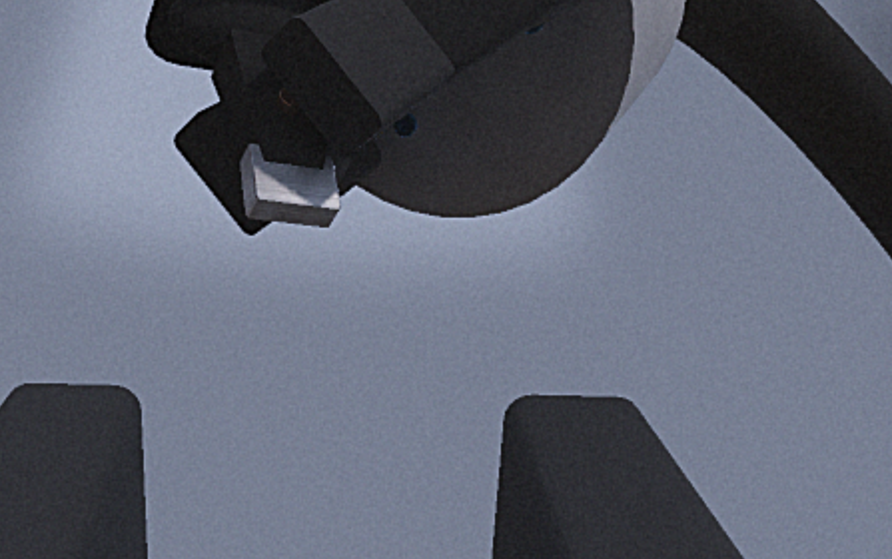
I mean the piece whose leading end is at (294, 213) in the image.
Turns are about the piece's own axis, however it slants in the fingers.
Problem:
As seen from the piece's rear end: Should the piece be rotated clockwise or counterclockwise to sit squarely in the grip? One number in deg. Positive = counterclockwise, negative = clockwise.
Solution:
19.6
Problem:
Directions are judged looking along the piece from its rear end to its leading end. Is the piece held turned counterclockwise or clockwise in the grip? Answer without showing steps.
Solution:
clockwise
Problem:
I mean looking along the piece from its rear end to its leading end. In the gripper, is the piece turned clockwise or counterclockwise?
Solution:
clockwise
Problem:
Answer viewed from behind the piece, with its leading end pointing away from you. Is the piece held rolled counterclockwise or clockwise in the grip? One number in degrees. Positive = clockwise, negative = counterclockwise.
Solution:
19.6
